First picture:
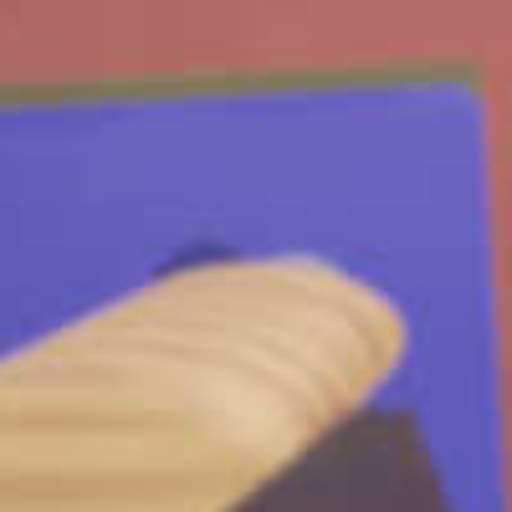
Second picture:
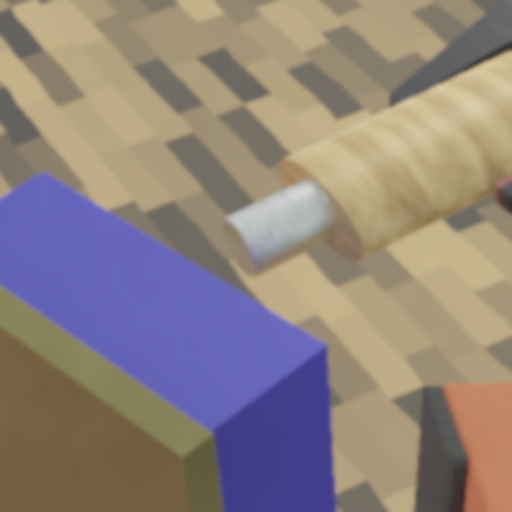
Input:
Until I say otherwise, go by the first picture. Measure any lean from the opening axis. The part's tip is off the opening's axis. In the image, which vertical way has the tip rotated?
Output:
Down
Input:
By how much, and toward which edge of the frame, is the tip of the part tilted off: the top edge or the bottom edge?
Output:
3.0° toward the bottom edge
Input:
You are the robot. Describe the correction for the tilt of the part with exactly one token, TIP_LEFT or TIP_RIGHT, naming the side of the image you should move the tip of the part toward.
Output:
TIP_LEFT
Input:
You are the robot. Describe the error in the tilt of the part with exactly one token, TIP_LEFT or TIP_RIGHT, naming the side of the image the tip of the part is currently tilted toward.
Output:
TIP_RIGHT
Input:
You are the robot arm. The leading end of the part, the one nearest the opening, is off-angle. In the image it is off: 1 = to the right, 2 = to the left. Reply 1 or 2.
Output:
1
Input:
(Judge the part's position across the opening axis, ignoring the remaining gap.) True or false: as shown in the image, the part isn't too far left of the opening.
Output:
True
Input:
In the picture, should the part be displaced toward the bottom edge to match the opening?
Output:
Yes
